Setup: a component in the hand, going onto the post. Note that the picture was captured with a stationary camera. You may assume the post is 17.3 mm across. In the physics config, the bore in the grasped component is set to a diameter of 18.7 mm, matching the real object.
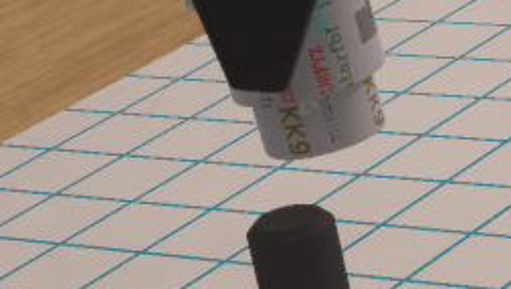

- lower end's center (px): (326, 136)
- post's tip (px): (288, 217)
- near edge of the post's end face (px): (290, 229)
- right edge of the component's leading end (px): (386, 119)
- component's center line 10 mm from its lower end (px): (311, 86)
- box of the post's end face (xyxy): [254, 203, 322, 231]
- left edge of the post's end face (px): (254, 224)
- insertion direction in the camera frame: [0.14, 0.92, 0.37]
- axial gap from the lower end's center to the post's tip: 19 mm
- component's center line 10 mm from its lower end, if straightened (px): (315, 86)
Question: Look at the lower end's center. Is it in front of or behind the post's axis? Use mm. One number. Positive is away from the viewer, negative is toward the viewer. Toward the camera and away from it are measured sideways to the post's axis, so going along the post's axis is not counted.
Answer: -14
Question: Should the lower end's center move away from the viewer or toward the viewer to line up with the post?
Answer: away
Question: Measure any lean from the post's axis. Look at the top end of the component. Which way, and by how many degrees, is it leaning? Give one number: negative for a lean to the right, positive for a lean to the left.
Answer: +4°
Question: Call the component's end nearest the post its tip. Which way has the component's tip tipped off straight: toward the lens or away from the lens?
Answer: Toward the lens, by 3°.
